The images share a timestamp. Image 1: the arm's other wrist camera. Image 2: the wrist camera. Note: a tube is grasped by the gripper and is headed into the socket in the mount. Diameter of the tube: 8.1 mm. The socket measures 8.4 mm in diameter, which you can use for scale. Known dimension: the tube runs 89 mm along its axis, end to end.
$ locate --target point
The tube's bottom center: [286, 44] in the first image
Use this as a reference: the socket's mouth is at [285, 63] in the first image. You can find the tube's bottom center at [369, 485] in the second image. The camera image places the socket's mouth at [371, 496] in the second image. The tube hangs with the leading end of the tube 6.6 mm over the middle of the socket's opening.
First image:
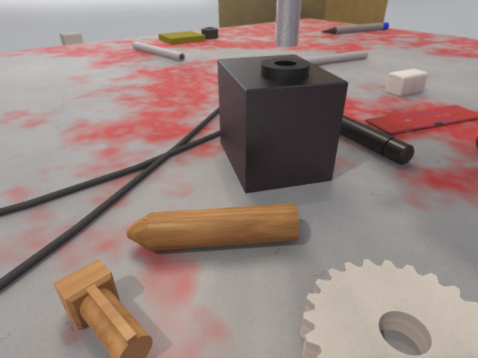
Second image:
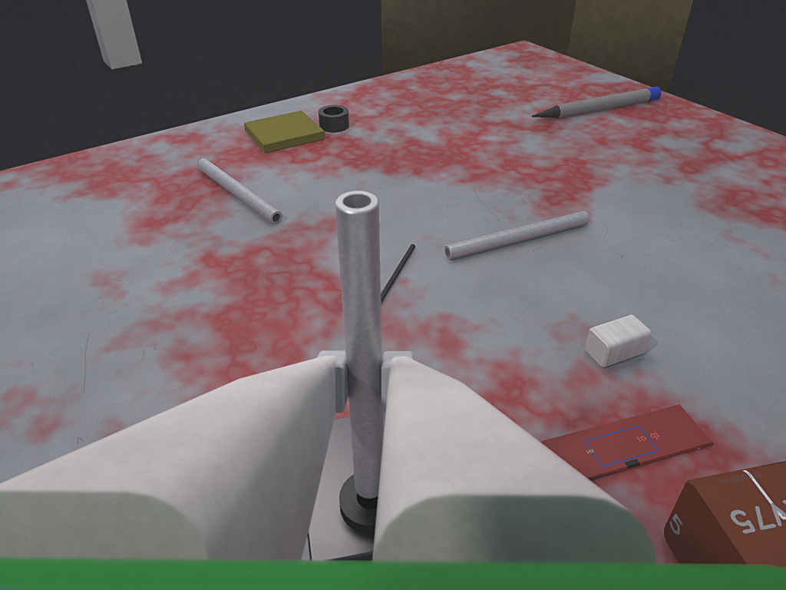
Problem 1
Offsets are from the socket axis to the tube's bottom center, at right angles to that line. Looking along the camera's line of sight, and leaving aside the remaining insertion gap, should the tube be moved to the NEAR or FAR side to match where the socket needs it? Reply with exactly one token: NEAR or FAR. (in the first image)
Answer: FAR

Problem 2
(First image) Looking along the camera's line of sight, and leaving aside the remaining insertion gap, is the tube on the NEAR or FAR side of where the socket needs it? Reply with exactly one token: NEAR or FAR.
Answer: NEAR
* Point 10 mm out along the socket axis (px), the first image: [287, 34]
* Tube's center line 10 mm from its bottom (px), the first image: [288, 13]
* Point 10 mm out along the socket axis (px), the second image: [370, 474]
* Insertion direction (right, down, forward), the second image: [0.00, 0.78, 0.63]
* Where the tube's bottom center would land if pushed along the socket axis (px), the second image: [370, 499]
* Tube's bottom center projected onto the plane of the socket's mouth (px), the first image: [284, 63]
